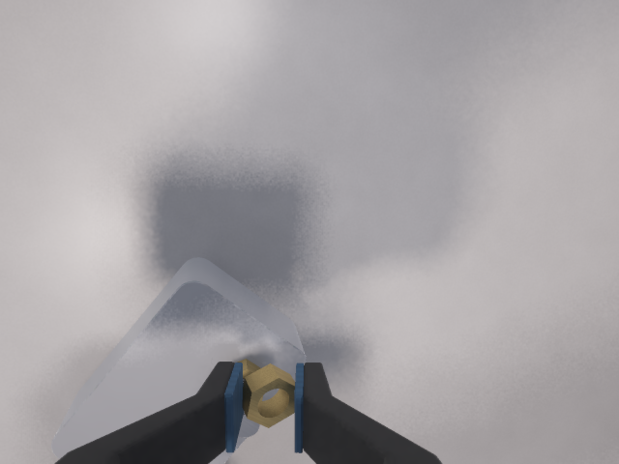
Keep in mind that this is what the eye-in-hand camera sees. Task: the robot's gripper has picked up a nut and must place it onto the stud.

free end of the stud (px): (246, 426)
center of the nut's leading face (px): (265, 387)
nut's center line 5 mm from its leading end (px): (271, 399)
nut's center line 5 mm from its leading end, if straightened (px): (266, 398)

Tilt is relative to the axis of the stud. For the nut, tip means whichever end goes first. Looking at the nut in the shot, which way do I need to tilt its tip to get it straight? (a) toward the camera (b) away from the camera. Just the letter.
b

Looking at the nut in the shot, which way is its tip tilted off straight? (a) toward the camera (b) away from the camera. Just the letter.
a

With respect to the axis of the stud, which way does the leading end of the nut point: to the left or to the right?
left

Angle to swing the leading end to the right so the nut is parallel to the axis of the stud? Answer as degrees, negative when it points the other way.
+13

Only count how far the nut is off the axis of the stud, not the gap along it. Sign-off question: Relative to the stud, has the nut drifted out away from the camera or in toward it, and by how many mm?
In toward the camera, 12 mm
